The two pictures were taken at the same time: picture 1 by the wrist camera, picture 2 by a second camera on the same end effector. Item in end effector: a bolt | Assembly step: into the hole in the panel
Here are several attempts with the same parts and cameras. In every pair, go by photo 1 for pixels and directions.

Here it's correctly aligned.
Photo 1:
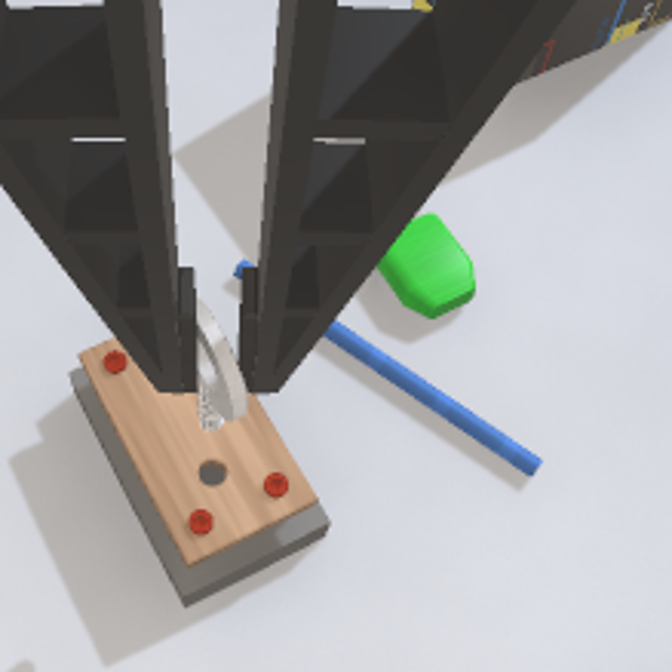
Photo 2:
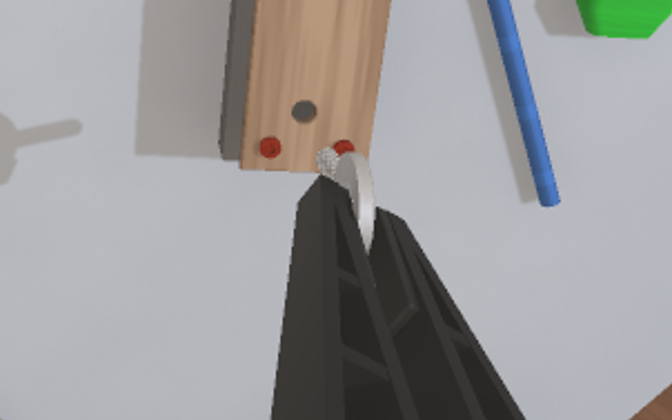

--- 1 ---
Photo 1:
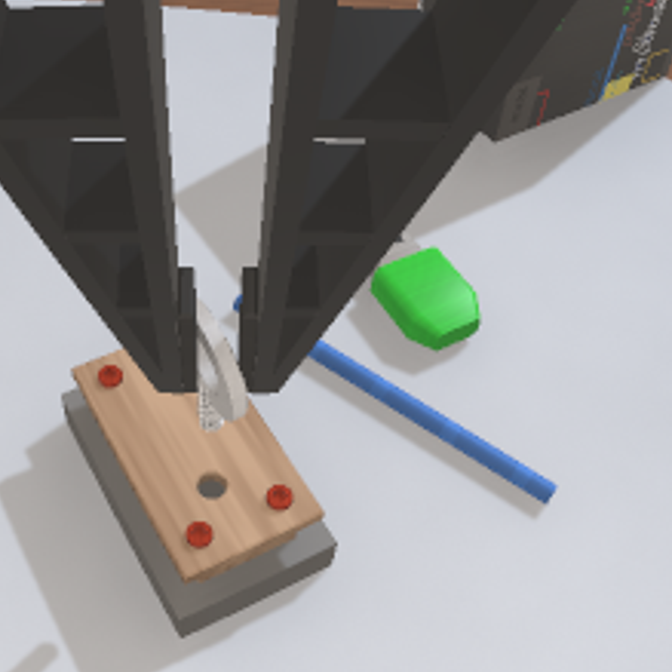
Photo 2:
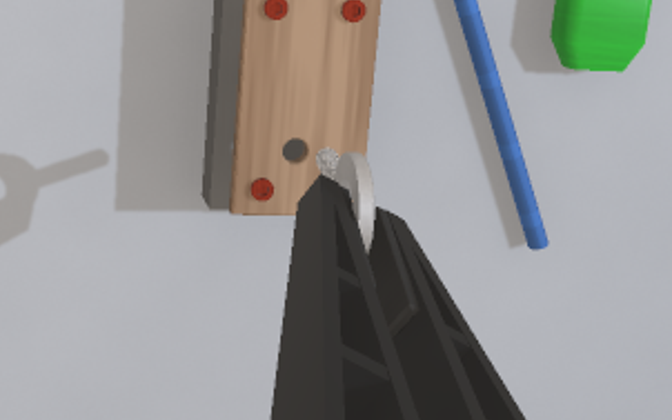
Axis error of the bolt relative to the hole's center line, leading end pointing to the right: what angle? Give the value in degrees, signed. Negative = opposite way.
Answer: 1

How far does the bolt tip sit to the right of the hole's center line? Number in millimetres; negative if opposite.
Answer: 0

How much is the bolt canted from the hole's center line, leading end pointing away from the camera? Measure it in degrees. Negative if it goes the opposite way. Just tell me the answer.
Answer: 9
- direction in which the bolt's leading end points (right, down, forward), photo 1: [-0.03, 0.52, 0.85]
